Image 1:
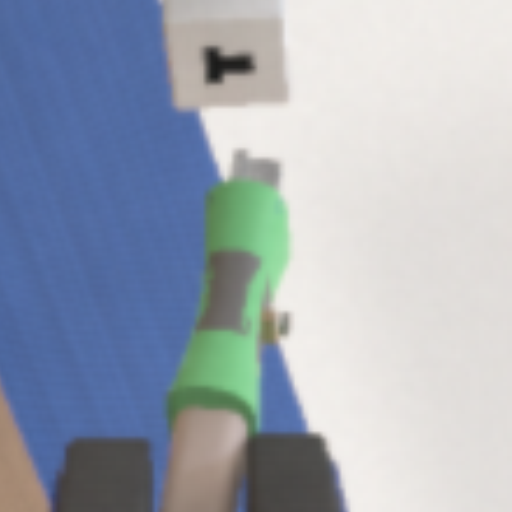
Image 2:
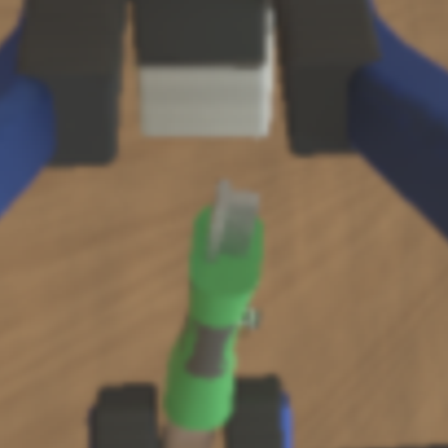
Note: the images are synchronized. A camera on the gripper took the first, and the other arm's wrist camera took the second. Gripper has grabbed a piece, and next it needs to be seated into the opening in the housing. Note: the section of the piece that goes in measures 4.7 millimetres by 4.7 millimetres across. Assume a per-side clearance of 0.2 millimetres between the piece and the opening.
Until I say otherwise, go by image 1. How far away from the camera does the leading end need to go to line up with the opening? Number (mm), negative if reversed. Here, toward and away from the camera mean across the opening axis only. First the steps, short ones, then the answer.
Image 1: leading end at (259, 165), opening at (229, 64)
Image 2: leading end at (237, 197), opening at (208, 96)
Let g be the gap along the axis, d the offset away from image 1's camera, and s the offset to the right in image 1
s ≈ 2.6 mm
In image 1 it looks 9.8 mm out along the axis: 0.68 g + 0.73 d - 0.01 s = 9.8
In image 2 it looks 11.2 mm out along the axis: 0.74 g - 0.67 d + 0.06 s = 11.2
Solving: g = 14.7 mm, d = -0.2 mm
Answer: 0.2
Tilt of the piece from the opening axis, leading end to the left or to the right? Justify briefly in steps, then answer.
Leading end at (259, 165)
30 mm back along its center line: (216, 408)
If it were straight, that would be at (273, 408)
The difference has a component of 56.7 px to the left
At about 11.0 px/mm, that's 56.7 / 11.0 = 5.2 mm
Its rear end leans asin(5.2 / 30) = 10° that way, so its leading end points to the right
Answer: Right
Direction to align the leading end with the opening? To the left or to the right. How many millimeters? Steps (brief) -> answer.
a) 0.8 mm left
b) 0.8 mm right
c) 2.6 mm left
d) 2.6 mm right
Leading end at (259, 165), opening at (229, 64)
Gap along the axis ≈ 14.7 mm
Pushed straight in, it lands at (253, 62)
Its miss has a component of 24.5 px to the right
Scale that way ≈ 9.48 px/mm
Offset = 24.5 / 9.48 = 2.6 mm
Answer: c
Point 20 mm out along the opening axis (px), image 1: (235, 207)
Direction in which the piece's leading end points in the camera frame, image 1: [0.09, -0.85, 0.52]
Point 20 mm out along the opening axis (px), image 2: (215, 230)
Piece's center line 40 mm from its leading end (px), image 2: (191, 419)
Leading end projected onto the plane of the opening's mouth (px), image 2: (233, 97)
